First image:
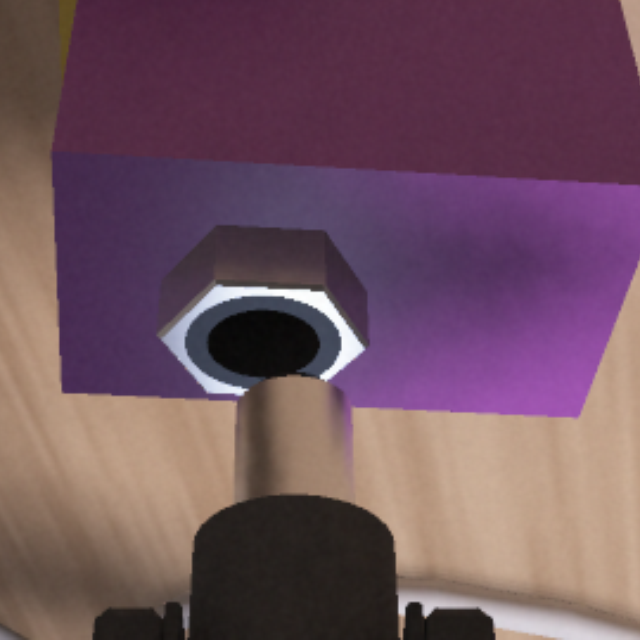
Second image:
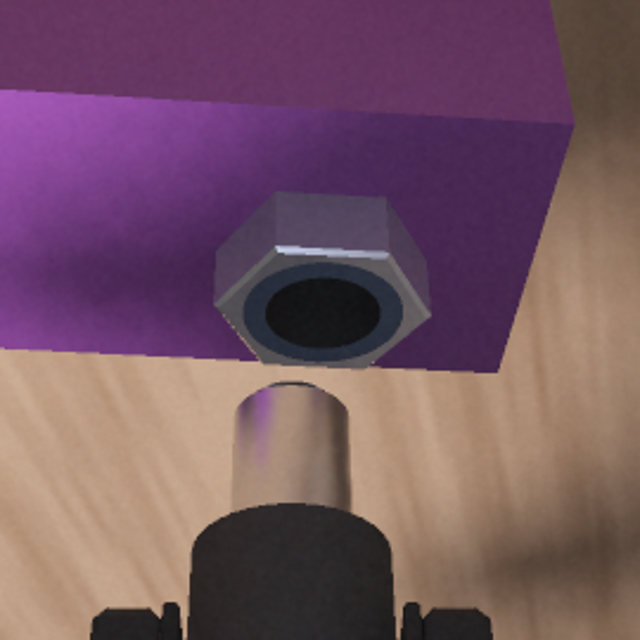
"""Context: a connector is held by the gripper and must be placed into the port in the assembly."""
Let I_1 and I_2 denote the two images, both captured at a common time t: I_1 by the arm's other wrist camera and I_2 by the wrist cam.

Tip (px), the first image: (293, 395)
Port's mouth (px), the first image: (263, 344)
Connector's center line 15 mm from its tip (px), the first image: (293, 559)
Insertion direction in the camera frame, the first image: [0.00, -0.68, 0.73]
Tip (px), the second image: (291, 404)
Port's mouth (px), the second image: (322, 313)
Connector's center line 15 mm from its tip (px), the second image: (291, 567)
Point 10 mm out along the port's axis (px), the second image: (324, 410)
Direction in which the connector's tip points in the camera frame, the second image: [0.00, -0.68, 0.73]
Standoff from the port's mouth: 0.74 cm
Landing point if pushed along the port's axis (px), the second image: (291, 333)
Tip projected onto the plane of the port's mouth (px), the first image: (293, 324)
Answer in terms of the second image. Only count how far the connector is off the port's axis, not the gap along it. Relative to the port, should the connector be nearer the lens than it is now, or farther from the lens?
Nearer
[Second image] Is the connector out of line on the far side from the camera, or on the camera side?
On the far side from the camera, 2.8 mm.
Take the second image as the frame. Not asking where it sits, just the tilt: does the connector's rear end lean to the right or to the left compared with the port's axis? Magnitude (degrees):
0 degrees
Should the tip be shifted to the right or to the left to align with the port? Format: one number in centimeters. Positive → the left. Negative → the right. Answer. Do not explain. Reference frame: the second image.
-0.28
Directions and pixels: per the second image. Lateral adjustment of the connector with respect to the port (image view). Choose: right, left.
Right
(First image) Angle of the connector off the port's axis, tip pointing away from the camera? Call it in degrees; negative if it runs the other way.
0
